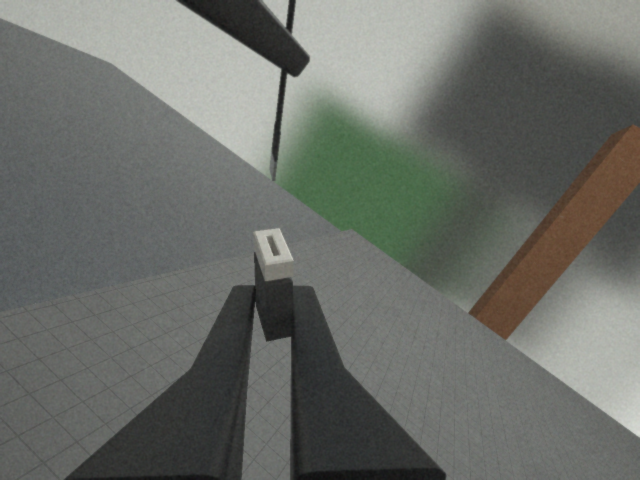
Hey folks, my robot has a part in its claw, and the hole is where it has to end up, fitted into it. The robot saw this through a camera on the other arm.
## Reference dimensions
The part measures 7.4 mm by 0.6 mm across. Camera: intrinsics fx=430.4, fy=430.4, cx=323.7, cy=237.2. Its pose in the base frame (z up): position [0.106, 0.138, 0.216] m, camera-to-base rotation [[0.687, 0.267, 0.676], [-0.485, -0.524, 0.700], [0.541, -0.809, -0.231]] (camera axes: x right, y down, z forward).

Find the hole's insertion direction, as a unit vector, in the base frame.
[0.56, 0.00, -0.83]

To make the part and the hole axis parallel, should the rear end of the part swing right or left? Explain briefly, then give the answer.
Tip at (272, 174)
30 mm back along its center line: (290, 16)
If it were straight, that would be at (271, 15)
The difference has a component of 19.5 px right
At about 5.76 px/mm, that's 19.5 / 5.76 = 3.4 mm
Its rear end leans asin(3.4 / 30) = 7° that way, so its tip points left
Answer: left

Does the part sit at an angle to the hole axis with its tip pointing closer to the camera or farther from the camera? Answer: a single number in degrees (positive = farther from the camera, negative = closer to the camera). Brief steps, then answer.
If it were straight, the part would be seen about 63° from end-on
It's seen about 70° from end-on
Its rear end leans 70 - 63 = 7° farther from the camera, so its tip points closer to the camera
Answer: -7

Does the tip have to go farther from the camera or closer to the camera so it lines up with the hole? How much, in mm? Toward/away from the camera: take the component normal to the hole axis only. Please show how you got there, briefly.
Tip at (272, 174), hole at (272, 244)
Gap along the axis ≈ 18.1 mm
Pushed straight in, it lands at (272, 244)
Its miss has a component of 0.2 px farther from the camera
Scale that way ≈ 2.5 px/mm
Offset = 0.2 / 2.5 = 0.1 mm
Answer: 0.1 mm closer

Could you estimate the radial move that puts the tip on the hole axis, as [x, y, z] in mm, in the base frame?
[0.0, -0.1, 0.0]

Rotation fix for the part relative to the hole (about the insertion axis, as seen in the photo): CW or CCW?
CCW

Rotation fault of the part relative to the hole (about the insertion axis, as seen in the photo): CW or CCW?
CW

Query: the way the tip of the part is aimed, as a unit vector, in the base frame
[0.43, -0.07, -0.90]

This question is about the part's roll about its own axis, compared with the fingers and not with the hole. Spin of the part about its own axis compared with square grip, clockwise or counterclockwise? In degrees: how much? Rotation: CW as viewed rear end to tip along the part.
9° clockwise
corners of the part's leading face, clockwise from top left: (269, 168), (272, 168), (275, 181), (272, 180)
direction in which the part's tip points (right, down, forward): [-0.16, 0.88, 0.45]
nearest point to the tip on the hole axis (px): (272, 174)
